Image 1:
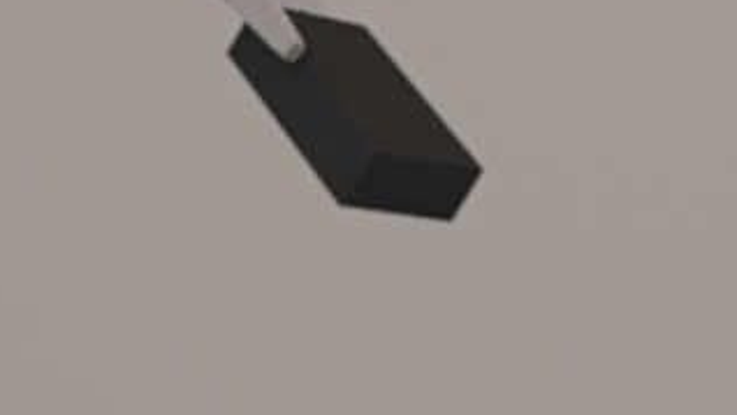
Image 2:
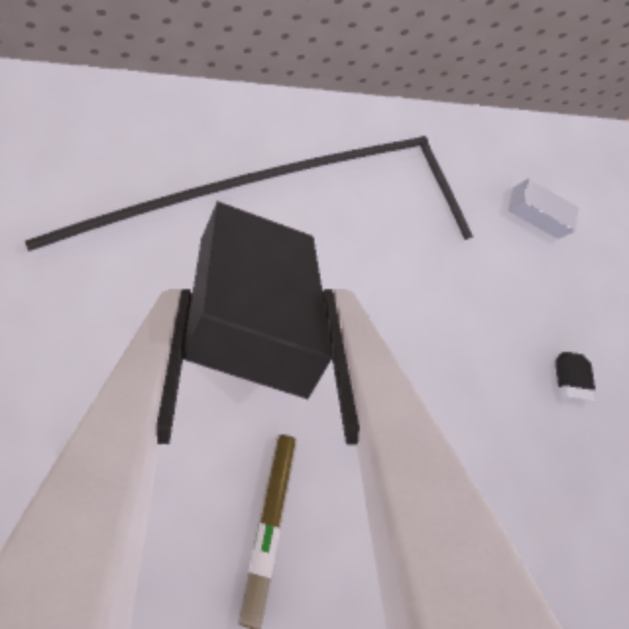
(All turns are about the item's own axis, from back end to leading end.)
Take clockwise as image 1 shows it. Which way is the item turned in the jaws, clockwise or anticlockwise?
Anticlockwise
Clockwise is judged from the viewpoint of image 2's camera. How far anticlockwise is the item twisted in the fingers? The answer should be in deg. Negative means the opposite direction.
-23
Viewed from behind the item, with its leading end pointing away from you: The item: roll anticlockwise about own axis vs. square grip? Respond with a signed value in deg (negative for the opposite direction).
-23
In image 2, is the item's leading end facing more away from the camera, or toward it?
Away
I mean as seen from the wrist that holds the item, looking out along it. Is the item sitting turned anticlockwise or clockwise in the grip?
Clockwise
